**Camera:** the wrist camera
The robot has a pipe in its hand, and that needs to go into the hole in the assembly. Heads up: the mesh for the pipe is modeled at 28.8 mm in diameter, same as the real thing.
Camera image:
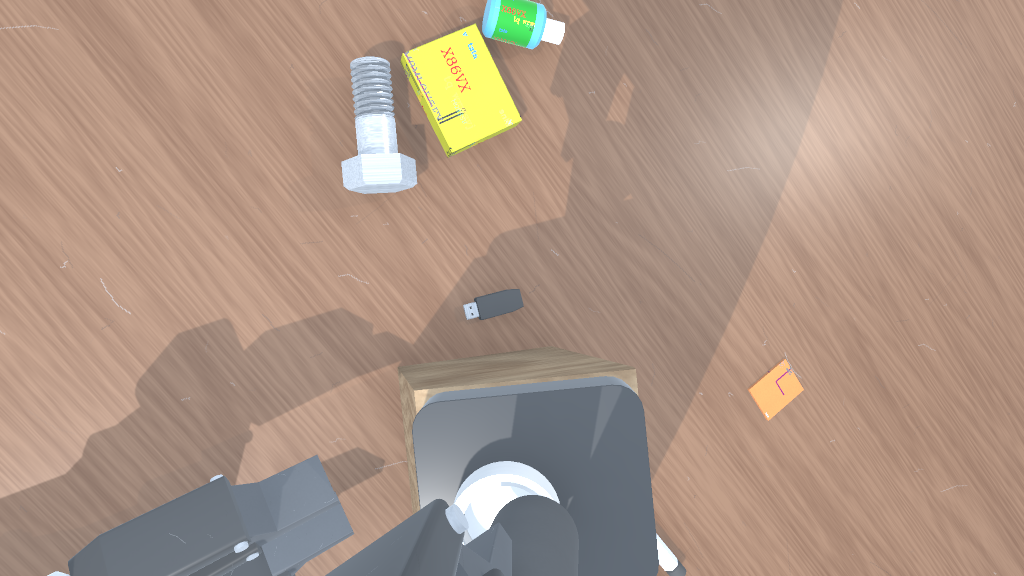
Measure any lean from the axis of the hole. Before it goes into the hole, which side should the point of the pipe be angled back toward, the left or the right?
It should be angled back toward the left.
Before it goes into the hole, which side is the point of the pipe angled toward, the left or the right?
It's angled toward the right.
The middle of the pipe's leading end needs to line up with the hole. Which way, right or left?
left
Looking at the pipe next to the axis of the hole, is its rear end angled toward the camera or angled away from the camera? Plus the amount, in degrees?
toward, 6.1 degrees
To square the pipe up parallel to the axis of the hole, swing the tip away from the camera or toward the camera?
toward
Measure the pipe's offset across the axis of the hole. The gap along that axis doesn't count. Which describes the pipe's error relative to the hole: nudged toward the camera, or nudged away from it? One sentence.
It's nudged toward the camera.
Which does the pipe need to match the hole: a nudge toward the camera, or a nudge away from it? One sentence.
It needs a nudge away from the camera.
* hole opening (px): (505, 532)
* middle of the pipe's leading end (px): (534, 540)
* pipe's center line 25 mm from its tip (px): (526, 569)
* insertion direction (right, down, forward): [0.03, -0.02, 1.00]
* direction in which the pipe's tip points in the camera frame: [0.12, 0.09, 0.99]
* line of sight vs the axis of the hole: 23.1 degrees
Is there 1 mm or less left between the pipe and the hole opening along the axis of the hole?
no
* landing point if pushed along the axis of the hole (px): (533, 526)
